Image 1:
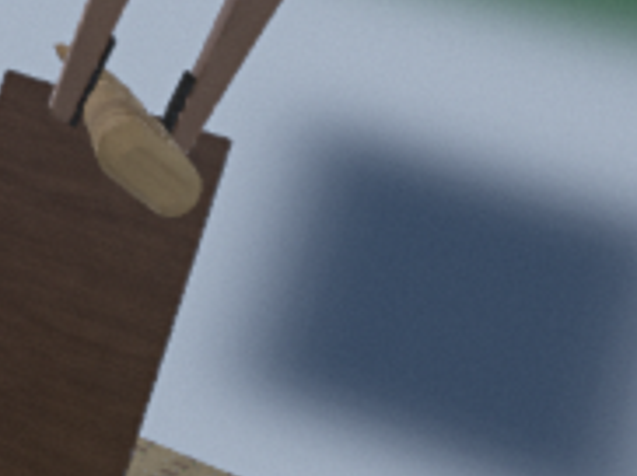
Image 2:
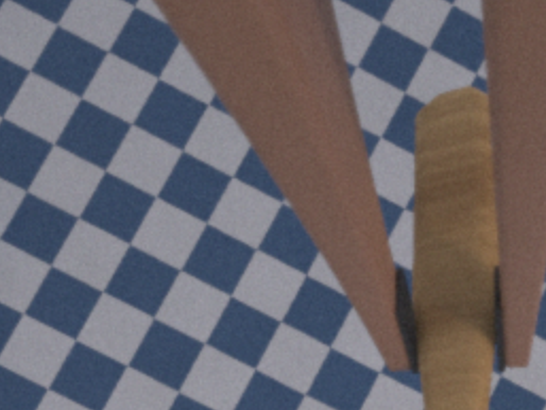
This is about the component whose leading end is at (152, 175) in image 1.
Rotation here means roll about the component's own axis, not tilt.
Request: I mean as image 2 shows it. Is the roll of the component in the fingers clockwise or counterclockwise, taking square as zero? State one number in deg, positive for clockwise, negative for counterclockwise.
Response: -14
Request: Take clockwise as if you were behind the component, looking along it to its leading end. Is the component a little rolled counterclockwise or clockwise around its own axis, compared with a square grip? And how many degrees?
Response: counterclockwise, 14 degrees
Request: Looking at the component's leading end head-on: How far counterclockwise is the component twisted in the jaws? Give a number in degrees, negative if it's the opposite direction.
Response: -14
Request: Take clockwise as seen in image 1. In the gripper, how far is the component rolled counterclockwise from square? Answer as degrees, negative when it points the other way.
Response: -14
